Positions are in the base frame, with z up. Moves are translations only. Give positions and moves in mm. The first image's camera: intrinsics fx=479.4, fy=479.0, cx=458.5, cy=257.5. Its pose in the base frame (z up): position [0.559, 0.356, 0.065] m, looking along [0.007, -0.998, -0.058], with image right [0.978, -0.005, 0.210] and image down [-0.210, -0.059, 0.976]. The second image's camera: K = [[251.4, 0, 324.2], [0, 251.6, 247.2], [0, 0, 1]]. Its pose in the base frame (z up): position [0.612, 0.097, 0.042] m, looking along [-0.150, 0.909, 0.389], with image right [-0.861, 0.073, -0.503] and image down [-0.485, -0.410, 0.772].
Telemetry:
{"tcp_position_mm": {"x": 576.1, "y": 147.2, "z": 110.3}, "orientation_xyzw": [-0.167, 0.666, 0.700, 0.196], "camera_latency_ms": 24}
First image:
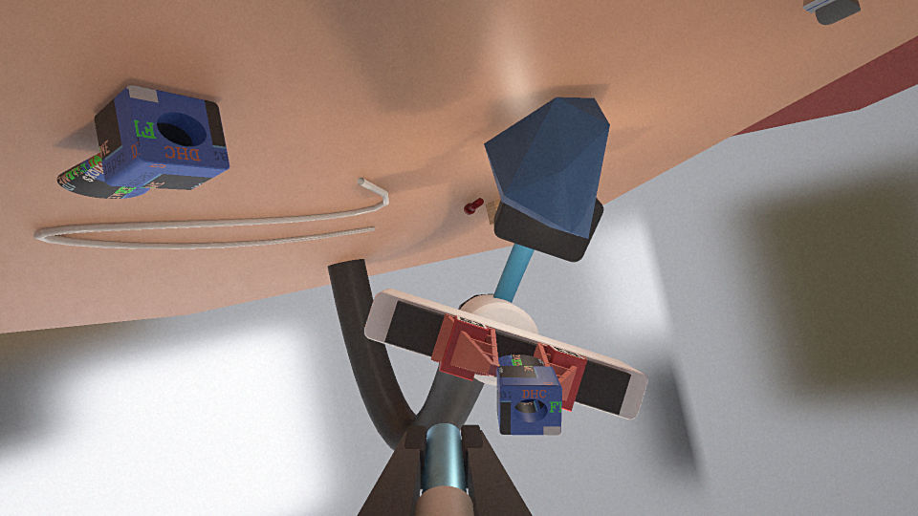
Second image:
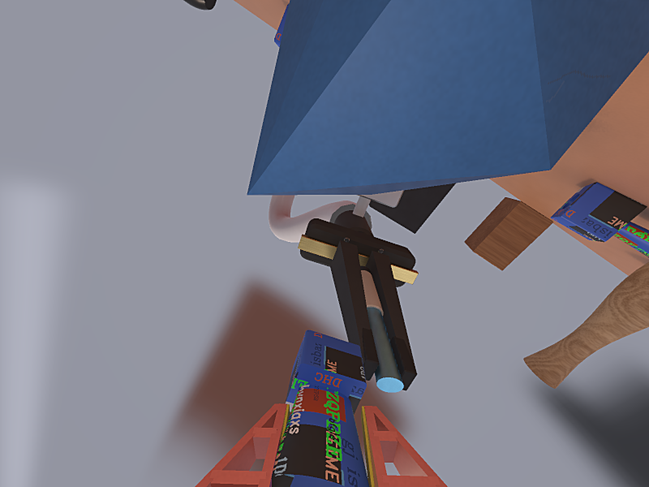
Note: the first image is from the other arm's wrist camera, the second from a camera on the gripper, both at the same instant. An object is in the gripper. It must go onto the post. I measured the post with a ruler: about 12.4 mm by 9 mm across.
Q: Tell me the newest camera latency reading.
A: 24 ms

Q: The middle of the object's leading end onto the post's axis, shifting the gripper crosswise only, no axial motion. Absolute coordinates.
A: {"x": 542.5, "y": 148.1, "z": 111.4}
